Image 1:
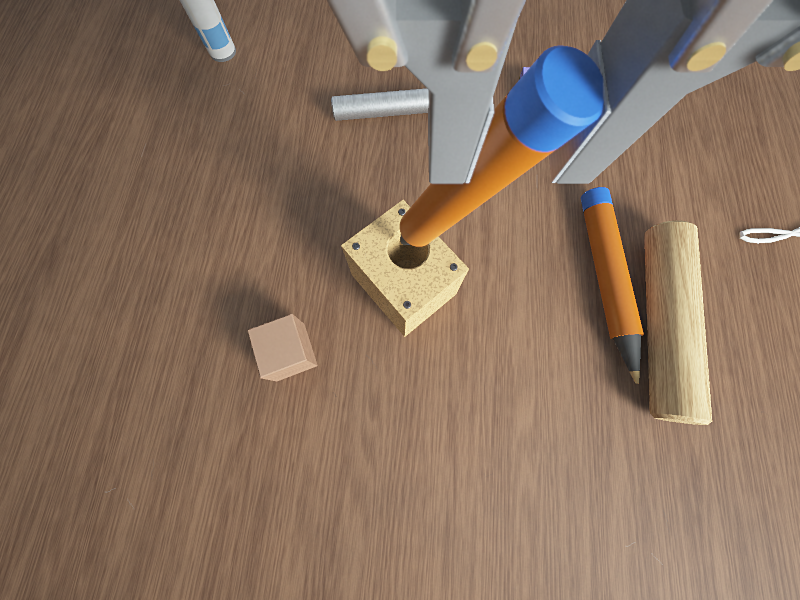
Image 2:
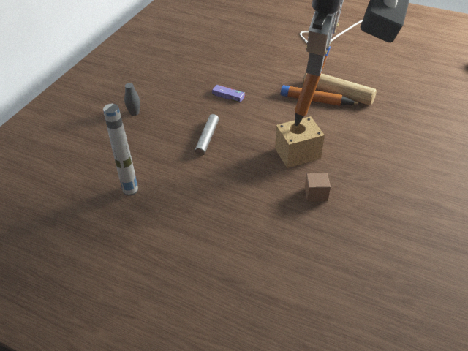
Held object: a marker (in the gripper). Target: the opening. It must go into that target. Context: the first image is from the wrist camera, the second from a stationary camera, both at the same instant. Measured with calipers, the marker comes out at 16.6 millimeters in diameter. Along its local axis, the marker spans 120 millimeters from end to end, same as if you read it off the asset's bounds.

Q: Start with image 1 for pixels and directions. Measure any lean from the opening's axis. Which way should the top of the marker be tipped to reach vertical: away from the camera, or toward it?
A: away

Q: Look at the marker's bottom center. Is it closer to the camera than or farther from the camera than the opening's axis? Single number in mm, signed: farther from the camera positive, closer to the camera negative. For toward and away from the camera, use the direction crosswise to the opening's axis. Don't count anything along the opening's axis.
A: 2.6

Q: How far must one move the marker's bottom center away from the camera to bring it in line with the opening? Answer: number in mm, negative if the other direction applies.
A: -2.6

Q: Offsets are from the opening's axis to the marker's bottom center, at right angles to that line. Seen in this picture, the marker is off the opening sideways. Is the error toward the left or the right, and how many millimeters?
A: Toward the left, 3.6 mm

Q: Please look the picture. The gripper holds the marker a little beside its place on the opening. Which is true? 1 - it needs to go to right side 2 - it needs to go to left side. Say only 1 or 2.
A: 1
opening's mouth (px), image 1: (407, 248)
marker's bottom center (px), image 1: (400, 243)
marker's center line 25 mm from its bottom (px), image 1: (416, 229)
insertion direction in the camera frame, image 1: [0.00, 0.28, 0.96]
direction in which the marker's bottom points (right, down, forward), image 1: [-0.28, 0.11, 0.95]
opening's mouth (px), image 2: (297, 128)
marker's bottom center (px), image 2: (294, 129)
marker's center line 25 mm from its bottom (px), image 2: (300, 113)
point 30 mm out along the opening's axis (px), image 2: (299, 110)
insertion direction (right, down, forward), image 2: [0.02, 0.71, 0.71]
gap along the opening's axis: 0.4 mm
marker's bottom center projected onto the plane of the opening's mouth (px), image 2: (294, 129)
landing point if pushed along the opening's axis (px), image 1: (400, 243)
